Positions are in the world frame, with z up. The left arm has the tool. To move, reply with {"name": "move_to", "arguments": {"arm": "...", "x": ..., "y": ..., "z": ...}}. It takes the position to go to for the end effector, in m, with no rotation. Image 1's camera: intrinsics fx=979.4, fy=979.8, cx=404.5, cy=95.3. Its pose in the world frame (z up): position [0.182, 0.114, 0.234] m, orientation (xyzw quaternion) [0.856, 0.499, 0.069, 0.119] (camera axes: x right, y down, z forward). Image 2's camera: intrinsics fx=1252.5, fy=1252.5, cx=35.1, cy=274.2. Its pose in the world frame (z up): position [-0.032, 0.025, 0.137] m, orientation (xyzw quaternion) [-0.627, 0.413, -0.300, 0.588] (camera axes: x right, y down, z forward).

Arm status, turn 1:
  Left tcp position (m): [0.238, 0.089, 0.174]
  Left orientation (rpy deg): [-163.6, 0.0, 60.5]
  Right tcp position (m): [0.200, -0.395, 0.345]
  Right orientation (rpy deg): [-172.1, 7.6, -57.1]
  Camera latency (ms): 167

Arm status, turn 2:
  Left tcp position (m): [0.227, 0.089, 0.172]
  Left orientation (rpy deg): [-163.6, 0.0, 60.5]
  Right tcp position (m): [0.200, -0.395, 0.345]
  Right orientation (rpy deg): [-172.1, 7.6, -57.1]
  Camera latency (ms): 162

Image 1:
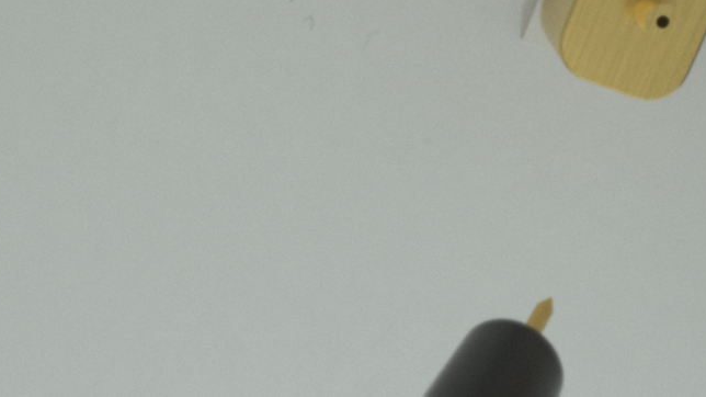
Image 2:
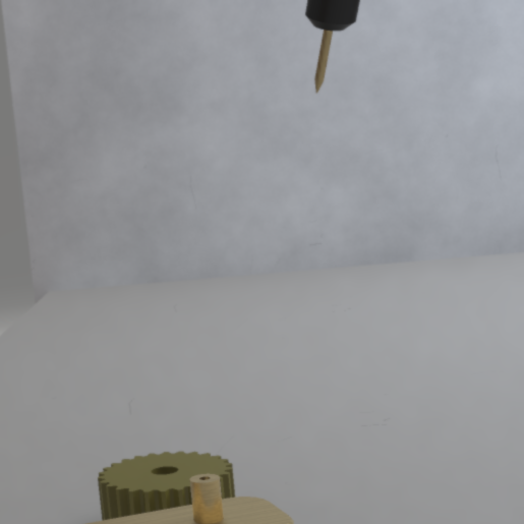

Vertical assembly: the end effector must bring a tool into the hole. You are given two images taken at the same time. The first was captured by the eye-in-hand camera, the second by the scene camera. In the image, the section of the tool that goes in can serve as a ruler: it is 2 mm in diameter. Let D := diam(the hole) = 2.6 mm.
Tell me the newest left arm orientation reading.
[-163.6, 0.0, 60.5]

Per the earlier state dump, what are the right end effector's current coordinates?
[0.200, -0.395, 0.345]

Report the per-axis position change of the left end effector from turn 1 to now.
[-0.011, 0.000, -0.002]

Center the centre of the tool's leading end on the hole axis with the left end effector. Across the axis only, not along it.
{"name": "move_to", "arguments": {"arm": "left", "x": 0.232, "y": 0.125, "z": 0.172}}

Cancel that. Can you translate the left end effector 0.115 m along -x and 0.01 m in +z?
{"name": "move_to", "arguments": {"arm": "left", "x": 0.112, "y": 0.089, "z": 0.182}}
